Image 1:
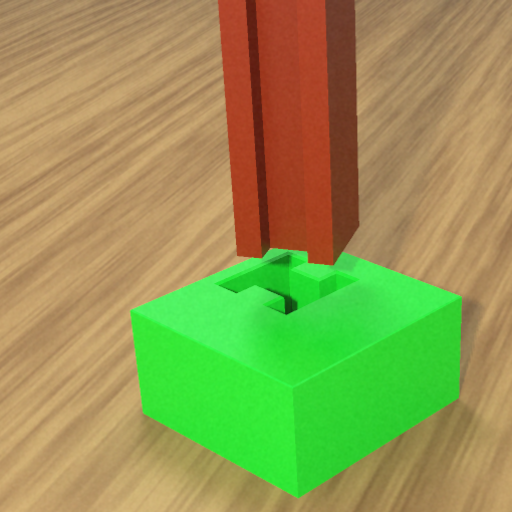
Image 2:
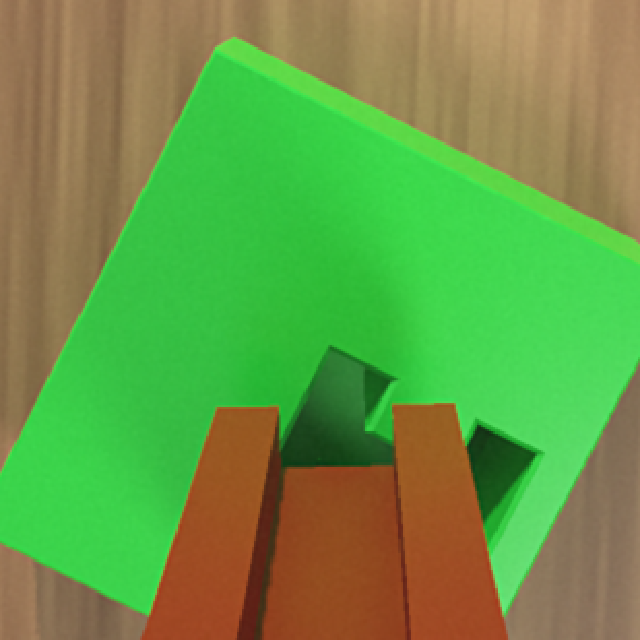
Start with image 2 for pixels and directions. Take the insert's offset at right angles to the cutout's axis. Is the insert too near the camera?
Yes
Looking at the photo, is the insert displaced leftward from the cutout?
Yes
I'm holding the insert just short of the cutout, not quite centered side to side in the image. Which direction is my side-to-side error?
Leftward.
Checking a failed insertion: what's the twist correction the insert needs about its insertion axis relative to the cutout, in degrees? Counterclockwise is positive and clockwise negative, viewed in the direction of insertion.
-28°
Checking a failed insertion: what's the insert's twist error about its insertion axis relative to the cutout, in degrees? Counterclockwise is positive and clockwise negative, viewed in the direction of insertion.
28°
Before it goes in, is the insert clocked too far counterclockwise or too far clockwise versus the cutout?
counterclockwise
